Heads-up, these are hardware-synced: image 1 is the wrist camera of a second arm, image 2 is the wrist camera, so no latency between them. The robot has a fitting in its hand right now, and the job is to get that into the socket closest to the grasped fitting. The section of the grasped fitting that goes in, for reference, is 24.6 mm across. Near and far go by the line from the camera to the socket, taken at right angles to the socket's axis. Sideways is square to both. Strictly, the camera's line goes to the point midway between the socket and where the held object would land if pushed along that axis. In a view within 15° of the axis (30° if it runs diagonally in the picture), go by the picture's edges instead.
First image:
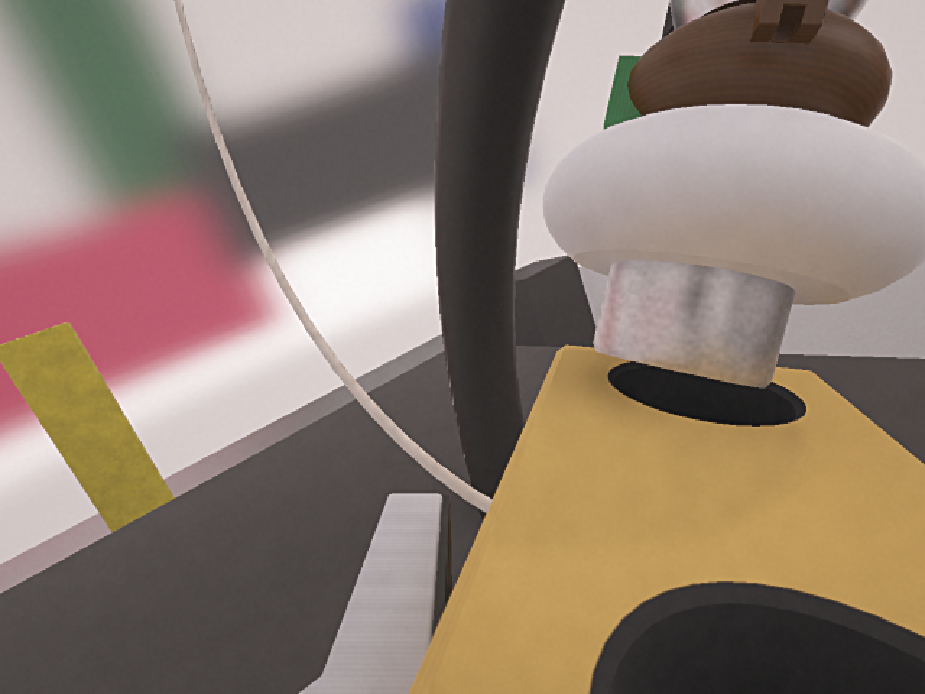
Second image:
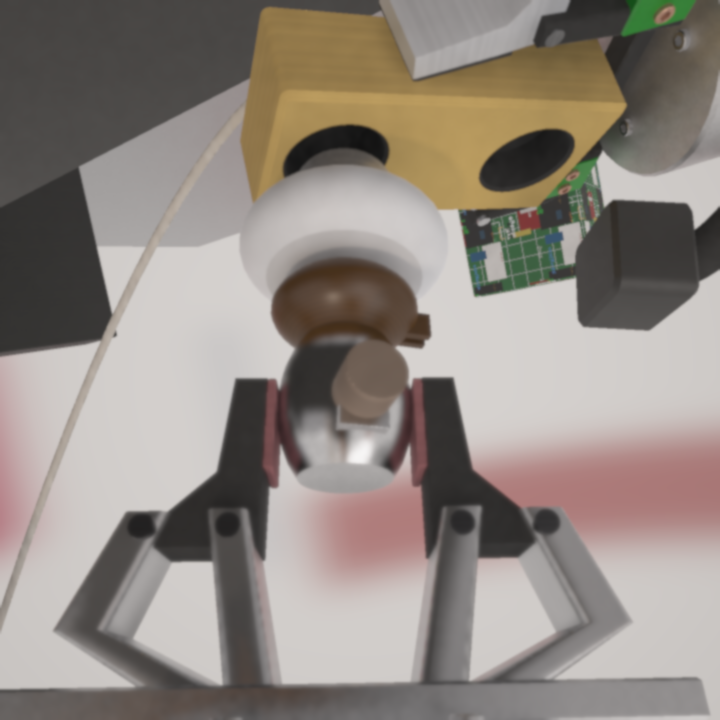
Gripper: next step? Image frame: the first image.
Swing the fitting's tail end 4 degrees left and 15 degrees towards the camera, pivoting on its tip. Move the fitting 3.8 mm right and 3.1 mm away from the camera. Then slide it straight in.
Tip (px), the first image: [674, 368]
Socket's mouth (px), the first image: [699, 386]
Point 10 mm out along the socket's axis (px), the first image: [710, 323]
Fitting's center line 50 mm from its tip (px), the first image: [758, 24]
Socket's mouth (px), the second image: [336, 162]
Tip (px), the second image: [343, 184]
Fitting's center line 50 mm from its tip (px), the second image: [344, 355]
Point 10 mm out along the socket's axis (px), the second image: [345, 196]
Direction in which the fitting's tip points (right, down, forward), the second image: [-0.02, -0.88, 0.47]
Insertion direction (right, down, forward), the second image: [-0.23, -0.93, 0.30]
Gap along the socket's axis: 3.3 mm
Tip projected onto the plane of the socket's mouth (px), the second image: [341, 173]
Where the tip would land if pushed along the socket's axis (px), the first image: [671, 388]

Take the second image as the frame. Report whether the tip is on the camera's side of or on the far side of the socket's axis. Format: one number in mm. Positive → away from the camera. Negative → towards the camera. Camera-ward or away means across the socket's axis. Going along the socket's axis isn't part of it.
4.9

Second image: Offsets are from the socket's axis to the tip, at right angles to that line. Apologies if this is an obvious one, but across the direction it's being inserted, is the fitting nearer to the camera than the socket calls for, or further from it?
further
